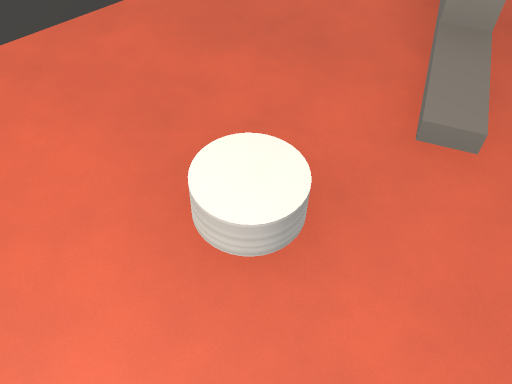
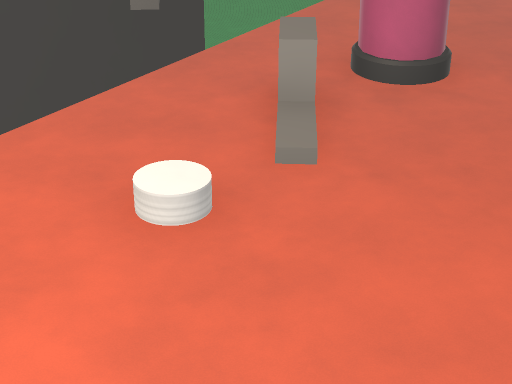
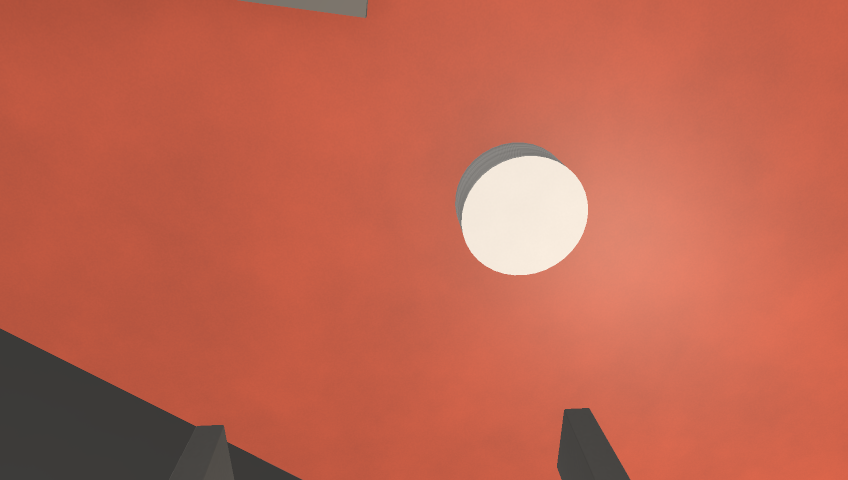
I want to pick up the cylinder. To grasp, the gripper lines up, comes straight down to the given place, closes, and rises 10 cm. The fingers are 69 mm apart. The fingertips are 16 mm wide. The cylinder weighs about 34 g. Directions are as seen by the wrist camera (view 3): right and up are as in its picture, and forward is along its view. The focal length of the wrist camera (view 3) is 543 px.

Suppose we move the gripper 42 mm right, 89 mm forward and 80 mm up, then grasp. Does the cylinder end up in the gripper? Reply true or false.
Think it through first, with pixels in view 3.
Open fingertips: [429, 143] and [612, 140]
Their height above the table: 11 mm
Way in: clear.
The fingers overlap it by 10 mm from their tips.
They meet a corner or a slope.
That's too steep for friction to hold.
Answer: false
